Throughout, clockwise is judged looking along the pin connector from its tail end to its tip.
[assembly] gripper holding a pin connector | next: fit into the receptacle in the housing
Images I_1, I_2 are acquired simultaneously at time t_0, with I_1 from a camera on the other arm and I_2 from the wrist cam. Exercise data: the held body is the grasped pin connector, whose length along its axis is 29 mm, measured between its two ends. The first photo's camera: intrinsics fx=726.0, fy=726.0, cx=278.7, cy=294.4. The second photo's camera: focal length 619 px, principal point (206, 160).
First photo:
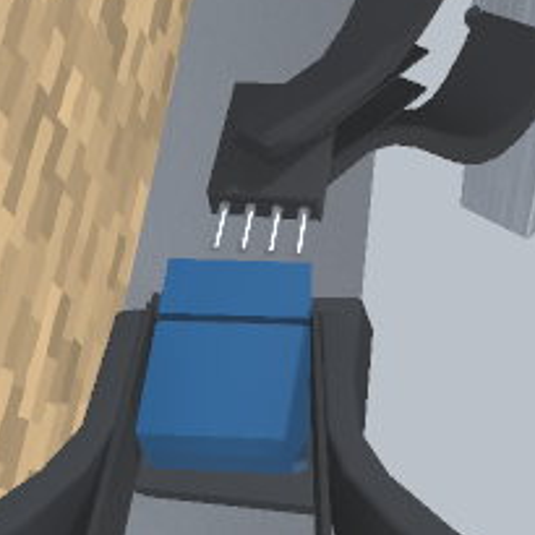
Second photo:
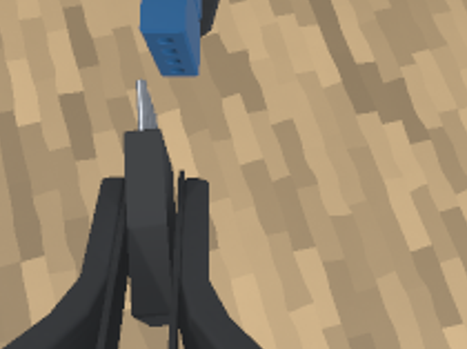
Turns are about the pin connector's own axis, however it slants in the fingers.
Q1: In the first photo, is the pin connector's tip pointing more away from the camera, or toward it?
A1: Toward
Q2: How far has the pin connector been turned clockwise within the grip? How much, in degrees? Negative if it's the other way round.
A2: -3.6
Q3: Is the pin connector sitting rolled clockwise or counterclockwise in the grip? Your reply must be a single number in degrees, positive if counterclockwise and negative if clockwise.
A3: +3.6
